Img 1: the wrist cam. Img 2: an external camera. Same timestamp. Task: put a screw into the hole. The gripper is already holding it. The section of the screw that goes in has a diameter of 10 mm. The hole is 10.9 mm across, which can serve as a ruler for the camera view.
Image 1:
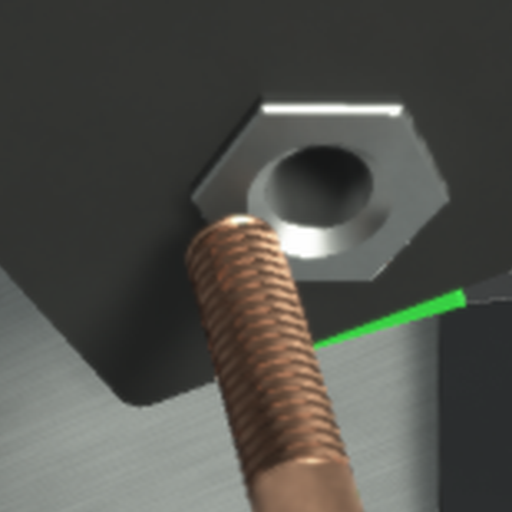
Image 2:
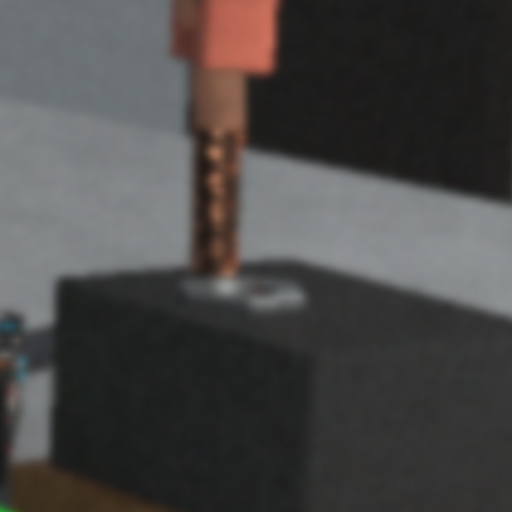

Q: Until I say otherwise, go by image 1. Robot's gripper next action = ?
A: Swing the screw's back end 9° left and 4° to the near side, pivoting on its tip. Move the screw 9.2 mm right and 3.3 mm to the near side. Then slide it straight in.
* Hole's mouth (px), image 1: (320, 201)
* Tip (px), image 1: (232, 248)
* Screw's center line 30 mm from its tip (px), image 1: (300, 488)
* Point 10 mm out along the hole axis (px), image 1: (328, 272)
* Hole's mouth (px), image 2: (241, 288)
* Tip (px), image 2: (213, 269)
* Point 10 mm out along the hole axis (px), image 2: (244, 237)
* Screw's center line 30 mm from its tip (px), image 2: (217, 123)
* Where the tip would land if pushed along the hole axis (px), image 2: (213, 279)
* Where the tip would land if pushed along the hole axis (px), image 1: (231, 235)

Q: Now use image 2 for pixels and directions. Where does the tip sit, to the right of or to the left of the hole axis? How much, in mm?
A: Left, 5.6 mm
